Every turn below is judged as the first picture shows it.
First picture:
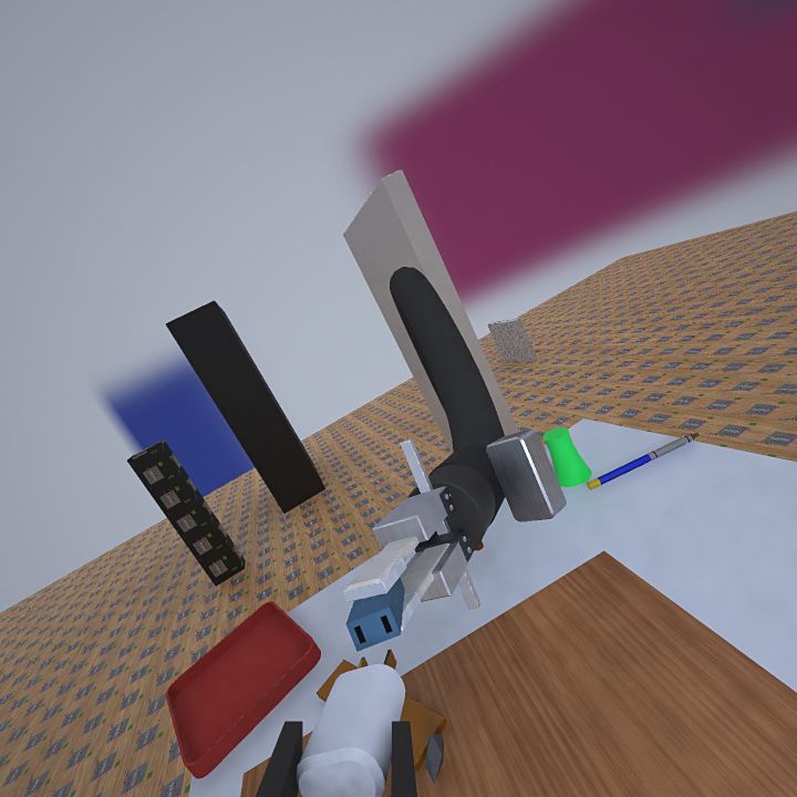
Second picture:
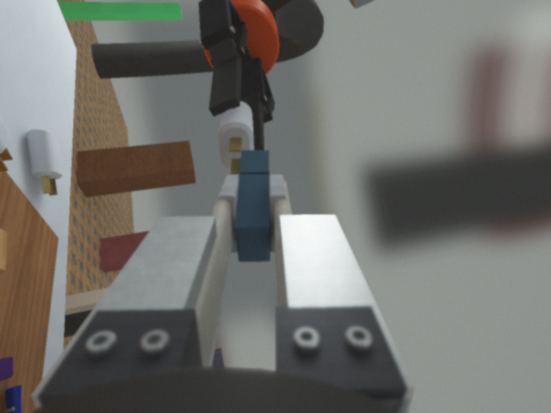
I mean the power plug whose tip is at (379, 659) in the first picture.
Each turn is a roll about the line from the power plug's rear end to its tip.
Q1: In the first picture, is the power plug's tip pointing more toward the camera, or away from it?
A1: Away
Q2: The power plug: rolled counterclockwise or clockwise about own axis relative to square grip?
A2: Counterclockwise
